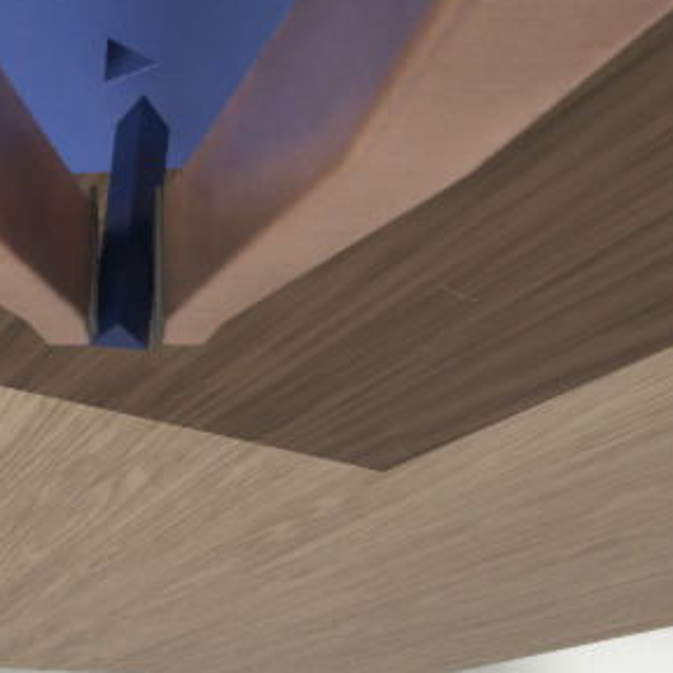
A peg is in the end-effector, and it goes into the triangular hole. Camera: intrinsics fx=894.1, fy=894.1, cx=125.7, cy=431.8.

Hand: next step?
Tilt the peg's tail end 7° to the right and 3° nearer to the camera, pivoting on its tip. Roll it 26° anticlockwise, as seen from its tail end. Shift the peg 3.6 mm to the left and 6.9 mm nearer to the camera. Then slide it straight in.

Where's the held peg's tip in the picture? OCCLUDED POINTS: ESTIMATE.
[143, 116]

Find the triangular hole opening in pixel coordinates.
[123, 62]

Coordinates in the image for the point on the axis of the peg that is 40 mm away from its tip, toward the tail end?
[123, 292]

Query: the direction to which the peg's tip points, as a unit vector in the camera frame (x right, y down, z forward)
[0.10, -0.93, 0.35]

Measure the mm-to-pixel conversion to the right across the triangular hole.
5.1

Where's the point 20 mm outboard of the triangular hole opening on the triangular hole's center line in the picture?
[125, 143]

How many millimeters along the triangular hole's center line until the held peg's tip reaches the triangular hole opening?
7.1 mm

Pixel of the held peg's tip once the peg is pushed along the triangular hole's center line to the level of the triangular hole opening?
[142, 88]

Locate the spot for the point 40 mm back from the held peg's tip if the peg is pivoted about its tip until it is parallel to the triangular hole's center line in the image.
[149, 287]
